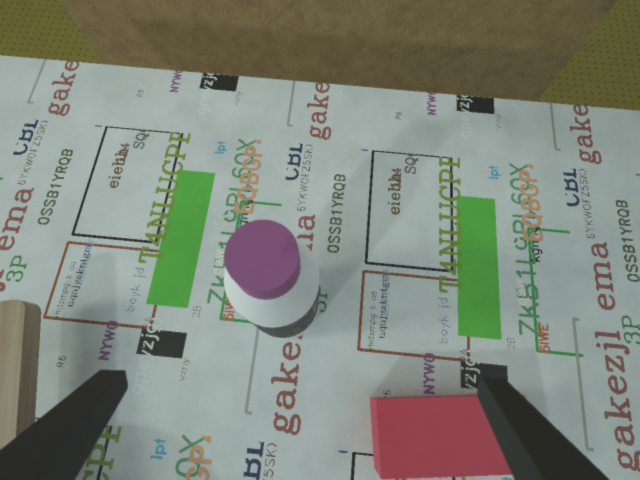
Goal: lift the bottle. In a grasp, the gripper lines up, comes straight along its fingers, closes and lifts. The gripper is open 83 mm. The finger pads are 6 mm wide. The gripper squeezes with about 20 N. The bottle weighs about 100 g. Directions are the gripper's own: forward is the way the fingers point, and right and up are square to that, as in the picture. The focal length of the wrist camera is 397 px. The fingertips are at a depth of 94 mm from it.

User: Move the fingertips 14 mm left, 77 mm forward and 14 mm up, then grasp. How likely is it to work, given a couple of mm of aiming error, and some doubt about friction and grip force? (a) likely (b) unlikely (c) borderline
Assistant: c

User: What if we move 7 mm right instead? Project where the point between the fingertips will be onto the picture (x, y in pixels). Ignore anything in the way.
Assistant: (334, 382)

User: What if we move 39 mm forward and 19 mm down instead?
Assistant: (307, 347)
